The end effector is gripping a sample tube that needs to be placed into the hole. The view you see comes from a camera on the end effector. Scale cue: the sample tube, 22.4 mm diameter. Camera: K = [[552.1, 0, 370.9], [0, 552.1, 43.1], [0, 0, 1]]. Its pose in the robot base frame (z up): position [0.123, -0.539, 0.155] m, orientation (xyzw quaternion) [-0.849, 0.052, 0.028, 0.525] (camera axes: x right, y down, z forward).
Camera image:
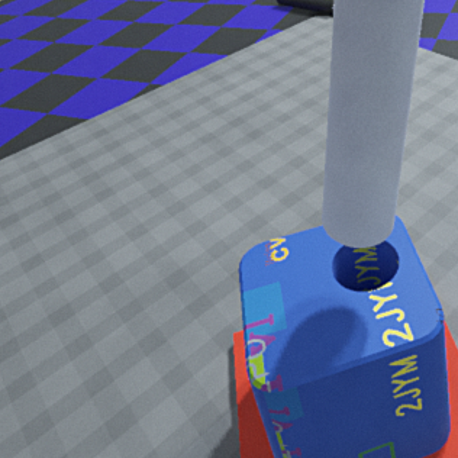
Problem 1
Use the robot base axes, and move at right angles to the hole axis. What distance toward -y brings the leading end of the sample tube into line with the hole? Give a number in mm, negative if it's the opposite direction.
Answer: -5.1
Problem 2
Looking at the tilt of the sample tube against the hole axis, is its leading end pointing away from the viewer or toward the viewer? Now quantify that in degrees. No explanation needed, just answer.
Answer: away, 1.4 degrees
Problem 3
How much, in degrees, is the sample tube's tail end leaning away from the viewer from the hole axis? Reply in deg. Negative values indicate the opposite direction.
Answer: -1.4
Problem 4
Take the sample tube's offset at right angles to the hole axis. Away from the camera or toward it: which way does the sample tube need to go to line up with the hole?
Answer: away
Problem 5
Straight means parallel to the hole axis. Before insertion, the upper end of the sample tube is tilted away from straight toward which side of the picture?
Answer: Right
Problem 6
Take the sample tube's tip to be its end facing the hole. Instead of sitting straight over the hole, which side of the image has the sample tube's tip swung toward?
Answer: Left
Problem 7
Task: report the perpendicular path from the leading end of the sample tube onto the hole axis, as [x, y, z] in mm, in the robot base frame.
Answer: [0.1, 5.1, 0.0]
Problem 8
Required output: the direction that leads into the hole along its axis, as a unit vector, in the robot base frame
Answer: [0.00, 0.00, -1.00]
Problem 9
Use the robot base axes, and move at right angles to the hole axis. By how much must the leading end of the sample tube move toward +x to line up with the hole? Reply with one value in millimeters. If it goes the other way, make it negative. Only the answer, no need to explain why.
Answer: +0.1
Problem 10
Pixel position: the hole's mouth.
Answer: x=365, y=262
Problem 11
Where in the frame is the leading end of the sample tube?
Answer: x=357, y=221
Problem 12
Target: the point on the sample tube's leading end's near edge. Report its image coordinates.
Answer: x=361, y=247
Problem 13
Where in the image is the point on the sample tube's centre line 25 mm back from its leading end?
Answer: x=364, y=157
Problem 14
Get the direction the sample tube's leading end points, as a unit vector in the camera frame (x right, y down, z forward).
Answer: [-0.08, 0.89, 0.45]
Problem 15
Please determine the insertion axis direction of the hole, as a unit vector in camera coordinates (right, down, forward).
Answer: [0.10, 0.89, 0.45]
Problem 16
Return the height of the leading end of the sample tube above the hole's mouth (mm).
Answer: 23.6 mm
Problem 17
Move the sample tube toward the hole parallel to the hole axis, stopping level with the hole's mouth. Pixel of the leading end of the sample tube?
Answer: x=366, y=275
